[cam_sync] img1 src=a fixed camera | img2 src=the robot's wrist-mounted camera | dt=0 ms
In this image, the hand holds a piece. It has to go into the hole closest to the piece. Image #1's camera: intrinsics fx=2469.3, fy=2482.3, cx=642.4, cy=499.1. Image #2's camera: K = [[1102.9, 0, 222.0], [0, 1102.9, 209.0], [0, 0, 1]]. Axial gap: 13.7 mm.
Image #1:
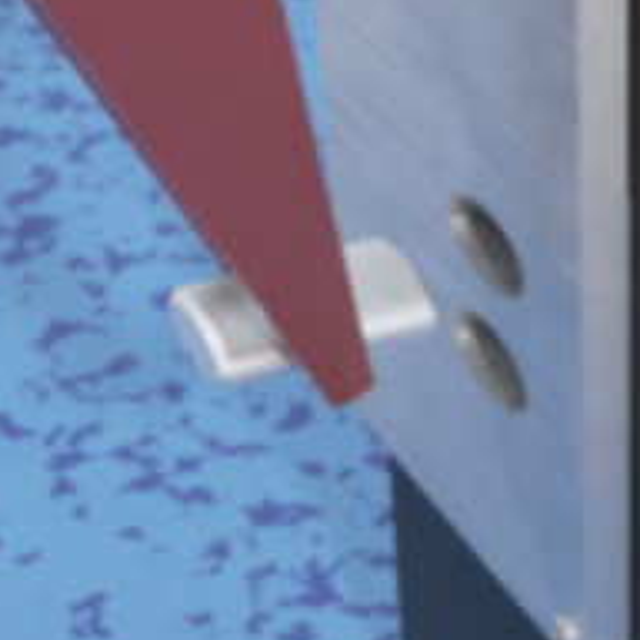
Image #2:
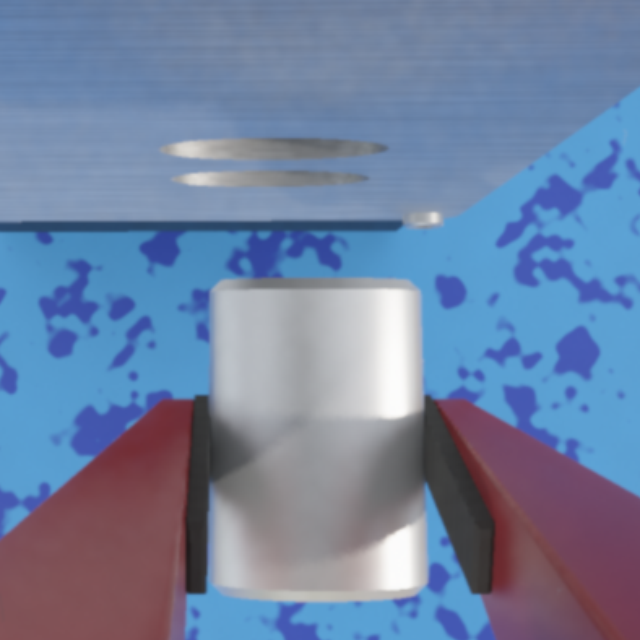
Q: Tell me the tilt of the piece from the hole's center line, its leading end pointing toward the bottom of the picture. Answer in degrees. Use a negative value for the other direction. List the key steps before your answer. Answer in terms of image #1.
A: Leading end at [408, 283]
30 mm back along its center line: [202, 338]
If it were straight, that would be at [202, 338]
The difference has a component of 0.0 px toward the bottom of the picture
At about 7.63 px/mm, that's 0.0 / 7.63 = 0.0 mm
Its rear end leans asin(0.0 / 30) = 0° that way
Final answer: 0
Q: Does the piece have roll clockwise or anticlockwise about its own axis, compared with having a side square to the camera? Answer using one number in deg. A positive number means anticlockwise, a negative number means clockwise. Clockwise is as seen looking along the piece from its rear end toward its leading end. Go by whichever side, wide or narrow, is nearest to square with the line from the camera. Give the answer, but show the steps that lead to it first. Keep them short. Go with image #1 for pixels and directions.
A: Across its leading end, its midline runs from [407, 260] to [409, 306]
Square to the camera, that would run from [401, 257] to [415, 309]
So it's rolled about 33° clockwise
Final answer: -33
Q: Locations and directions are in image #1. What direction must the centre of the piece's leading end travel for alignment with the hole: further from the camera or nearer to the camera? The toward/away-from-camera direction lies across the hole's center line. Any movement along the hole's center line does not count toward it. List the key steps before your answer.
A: Image #1: leading end at [408, 283], hole at [485, 245]
Image #2: leading end at [315, 280], hole at [273, 149]
Let g be the gap along the axis, d the offset away from image #1's camera, and s the offset downward in image #1
s ≈ 2.4 mm
In image #1 it looks 11.5 mm out along the axis: 0.93 g + 0.37 d = 11.5
In image #2 it looks 4.2 mm across the axis (right is positive): -0.86 d + 0.5 s = 4.2
Solving: g = 13.8 mm, d = -3.5 mm
Final answer: Further
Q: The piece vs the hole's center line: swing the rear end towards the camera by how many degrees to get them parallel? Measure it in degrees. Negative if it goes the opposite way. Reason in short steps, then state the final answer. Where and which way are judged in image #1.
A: Leading end at [408, 283]
30 mm back along its center line: [202, 338]
If it were straight, that would be at [202, 338]
The difference has a component of 0.0 px further from the camera
At about 1.97 px/mm, that's 0.0 / 1.97 = 0.0 mm
Its rear end leans asin(0.0 / 30) = 0° that way
Final answer: 0
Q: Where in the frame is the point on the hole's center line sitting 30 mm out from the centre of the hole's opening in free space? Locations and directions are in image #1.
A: [286, 297]
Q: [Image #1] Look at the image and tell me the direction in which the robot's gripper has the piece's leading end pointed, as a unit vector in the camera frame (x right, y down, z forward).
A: [0.87, -0.28, 0.40]
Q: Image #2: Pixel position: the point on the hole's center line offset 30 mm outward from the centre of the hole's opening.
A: [275, 441]
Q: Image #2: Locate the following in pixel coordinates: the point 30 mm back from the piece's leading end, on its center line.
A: [318, 581]
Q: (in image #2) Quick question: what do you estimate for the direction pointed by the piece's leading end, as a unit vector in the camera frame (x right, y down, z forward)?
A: [0.00, -0.99, 0.14]
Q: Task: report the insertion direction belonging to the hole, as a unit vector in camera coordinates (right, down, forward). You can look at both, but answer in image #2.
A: [0.00, -0.99, 0.14]
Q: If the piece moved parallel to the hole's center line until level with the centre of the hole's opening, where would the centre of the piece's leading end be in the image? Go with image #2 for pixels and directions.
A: [313, 149]
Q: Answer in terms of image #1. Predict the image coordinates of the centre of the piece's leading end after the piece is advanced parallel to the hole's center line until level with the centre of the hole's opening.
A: [498, 259]
